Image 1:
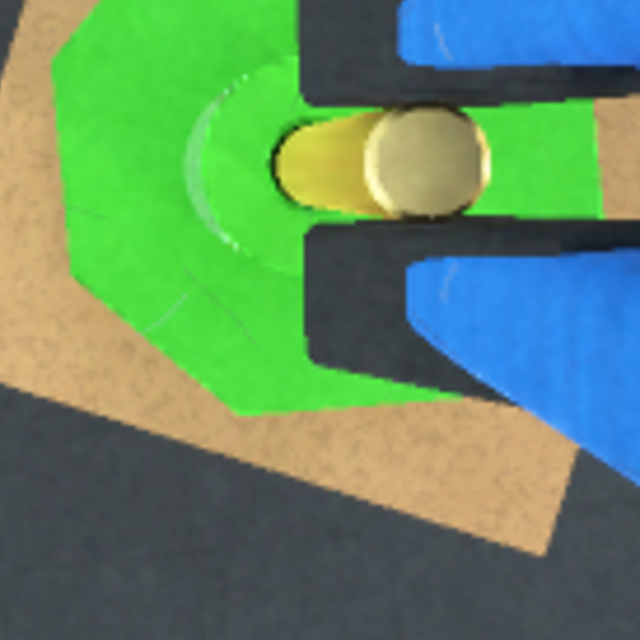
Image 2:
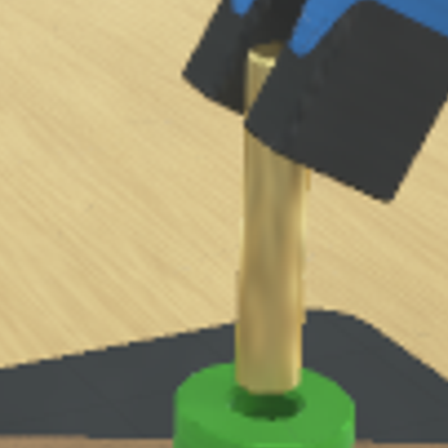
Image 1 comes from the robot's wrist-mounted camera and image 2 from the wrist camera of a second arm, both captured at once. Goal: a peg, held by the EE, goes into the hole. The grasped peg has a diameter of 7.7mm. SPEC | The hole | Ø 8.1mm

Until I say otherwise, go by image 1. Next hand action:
It's lined up and straight, so push it straight in.

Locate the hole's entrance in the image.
(312, 165)

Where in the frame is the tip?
(318, 165)

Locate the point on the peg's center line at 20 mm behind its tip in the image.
(360, 164)

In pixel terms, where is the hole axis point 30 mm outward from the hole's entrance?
(381, 164)

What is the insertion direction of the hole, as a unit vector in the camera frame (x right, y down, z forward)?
[0.06, 0.01, 1.00]

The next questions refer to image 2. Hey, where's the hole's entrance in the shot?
(265, 400)

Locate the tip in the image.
(266, 382)

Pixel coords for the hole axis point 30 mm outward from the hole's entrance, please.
(276, 162)

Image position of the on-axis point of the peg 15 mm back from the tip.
(272, 264)

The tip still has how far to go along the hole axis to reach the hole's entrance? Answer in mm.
2 mm

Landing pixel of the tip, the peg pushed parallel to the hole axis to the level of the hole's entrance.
(265, 400)

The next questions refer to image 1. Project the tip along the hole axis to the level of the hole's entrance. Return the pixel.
(313, 165)

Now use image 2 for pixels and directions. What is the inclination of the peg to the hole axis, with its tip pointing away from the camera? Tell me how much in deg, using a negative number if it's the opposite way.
0
